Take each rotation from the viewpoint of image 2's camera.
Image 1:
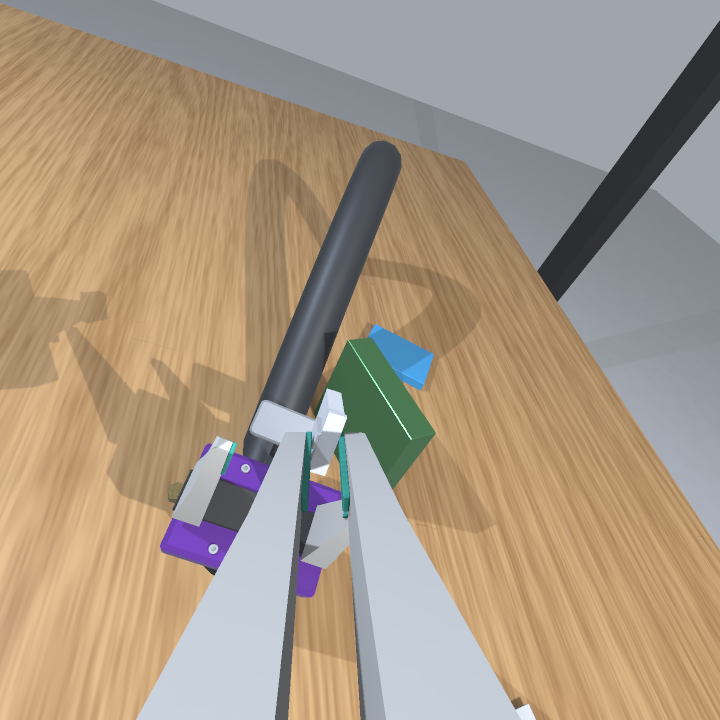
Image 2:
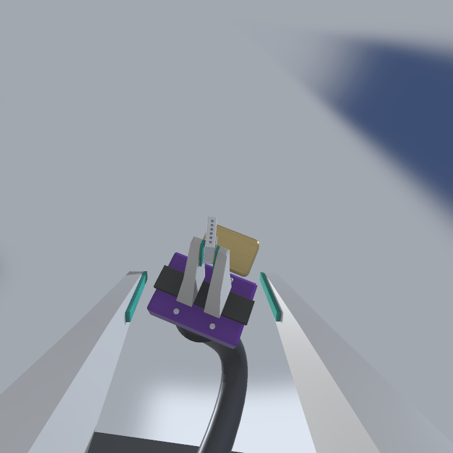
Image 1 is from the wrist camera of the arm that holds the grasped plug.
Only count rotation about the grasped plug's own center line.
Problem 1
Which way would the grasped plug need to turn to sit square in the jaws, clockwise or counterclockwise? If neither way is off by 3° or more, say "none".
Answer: Clockwise
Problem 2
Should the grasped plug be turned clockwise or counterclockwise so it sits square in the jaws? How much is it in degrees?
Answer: 17.6° clockwise
